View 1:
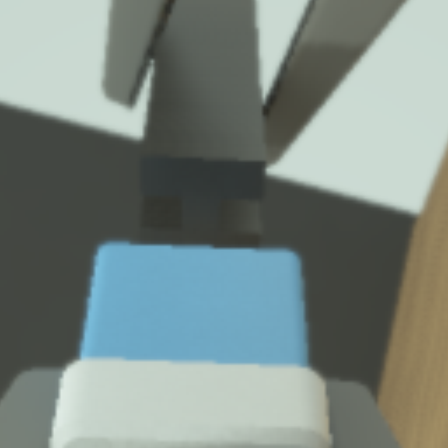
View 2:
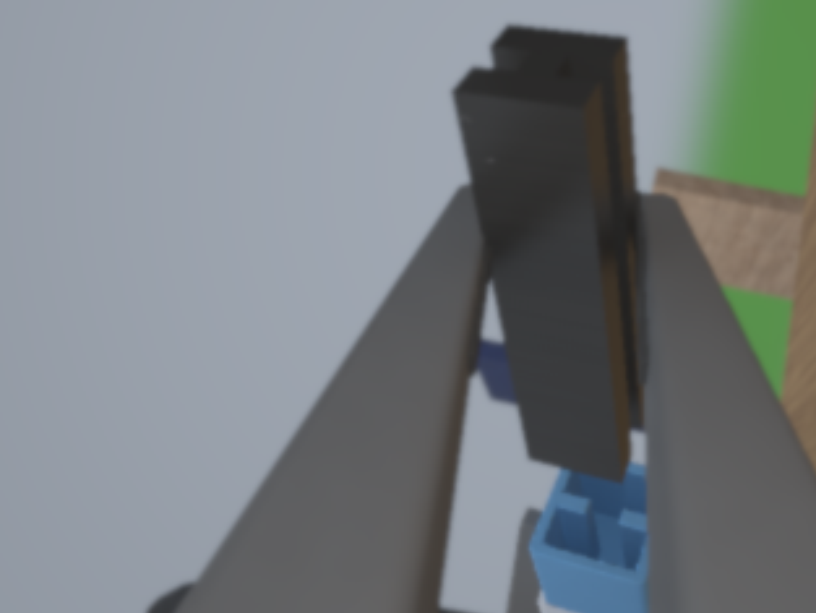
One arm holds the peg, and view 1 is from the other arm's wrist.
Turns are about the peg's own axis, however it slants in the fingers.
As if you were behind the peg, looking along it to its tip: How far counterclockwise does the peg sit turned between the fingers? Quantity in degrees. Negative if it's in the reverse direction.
-19

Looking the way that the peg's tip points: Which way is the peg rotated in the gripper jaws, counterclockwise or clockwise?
Clockwise

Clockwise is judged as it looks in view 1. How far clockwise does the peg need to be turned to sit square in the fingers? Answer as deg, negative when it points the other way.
+19

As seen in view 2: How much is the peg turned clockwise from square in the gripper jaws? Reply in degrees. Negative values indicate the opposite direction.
+19

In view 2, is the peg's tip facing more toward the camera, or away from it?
Away
